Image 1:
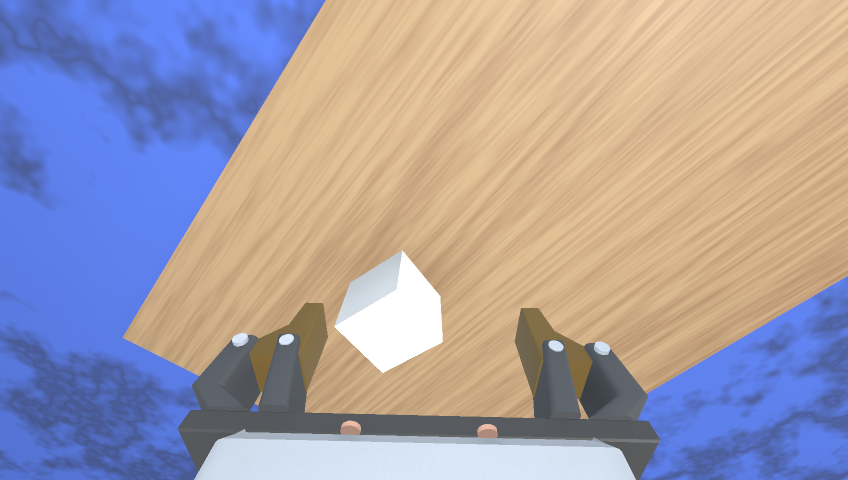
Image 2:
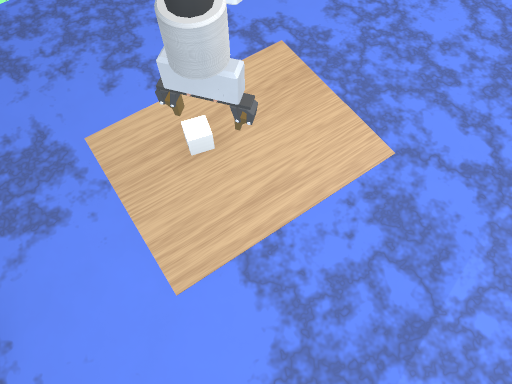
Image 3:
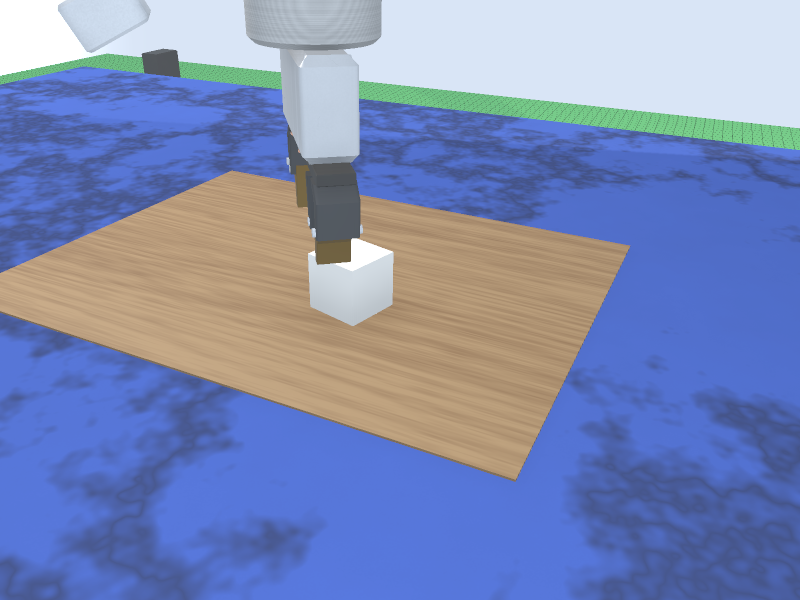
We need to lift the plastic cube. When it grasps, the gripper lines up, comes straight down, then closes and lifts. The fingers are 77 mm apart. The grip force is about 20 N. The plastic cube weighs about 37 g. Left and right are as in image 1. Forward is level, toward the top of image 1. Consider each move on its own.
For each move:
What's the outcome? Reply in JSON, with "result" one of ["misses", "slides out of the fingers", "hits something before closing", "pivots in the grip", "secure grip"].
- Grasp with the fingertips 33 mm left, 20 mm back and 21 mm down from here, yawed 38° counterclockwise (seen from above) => {"result": "secure grip"}
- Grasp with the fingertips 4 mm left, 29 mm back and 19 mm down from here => {"result": "slides out of the fingers"}
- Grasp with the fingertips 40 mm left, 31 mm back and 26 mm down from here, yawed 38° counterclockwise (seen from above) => {"result": "hits something before closing"}
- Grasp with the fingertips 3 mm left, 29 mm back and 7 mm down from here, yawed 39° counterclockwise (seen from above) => {"result": "misses"}
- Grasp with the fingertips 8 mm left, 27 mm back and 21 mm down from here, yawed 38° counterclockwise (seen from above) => {"result": "secure grip"}
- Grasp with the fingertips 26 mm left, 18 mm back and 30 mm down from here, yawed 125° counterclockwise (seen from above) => {"result": "secure grip"}
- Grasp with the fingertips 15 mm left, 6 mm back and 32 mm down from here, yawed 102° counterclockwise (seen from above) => {"result": "secure grip"}
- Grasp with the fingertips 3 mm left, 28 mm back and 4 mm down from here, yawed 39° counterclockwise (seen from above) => {"result": "misses"}
